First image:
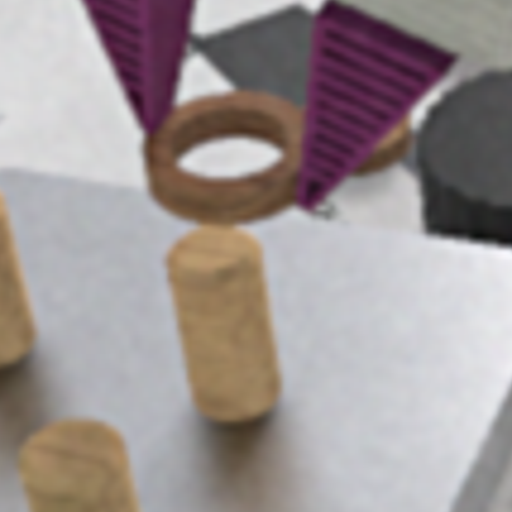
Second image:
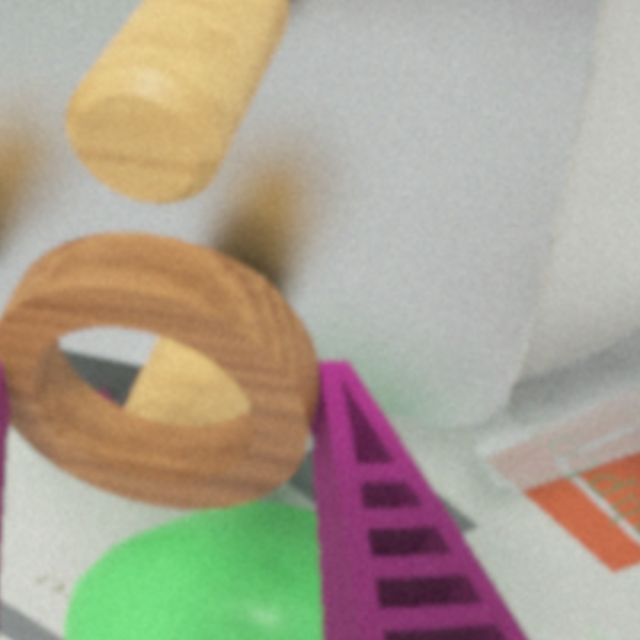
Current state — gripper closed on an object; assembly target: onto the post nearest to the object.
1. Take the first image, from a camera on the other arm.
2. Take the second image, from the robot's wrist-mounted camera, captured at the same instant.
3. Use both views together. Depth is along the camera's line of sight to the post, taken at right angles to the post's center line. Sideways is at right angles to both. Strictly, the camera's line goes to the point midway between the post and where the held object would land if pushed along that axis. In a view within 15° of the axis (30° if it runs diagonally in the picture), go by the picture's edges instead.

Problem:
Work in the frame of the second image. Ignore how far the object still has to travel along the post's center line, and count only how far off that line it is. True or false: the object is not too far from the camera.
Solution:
False
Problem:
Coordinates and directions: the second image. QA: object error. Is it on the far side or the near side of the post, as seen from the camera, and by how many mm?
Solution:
Far side, 1.4 mm
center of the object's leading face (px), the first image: [231, 174]
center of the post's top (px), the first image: [212, 246]
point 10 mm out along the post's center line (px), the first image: [204, 201]
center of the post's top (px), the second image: [135, 148]
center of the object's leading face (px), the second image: [161, 354]
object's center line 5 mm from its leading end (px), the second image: [146, 395]
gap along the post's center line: 21.7 mm
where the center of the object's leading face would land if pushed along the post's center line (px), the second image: [227, 208]
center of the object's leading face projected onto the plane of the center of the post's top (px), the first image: [247, 276]
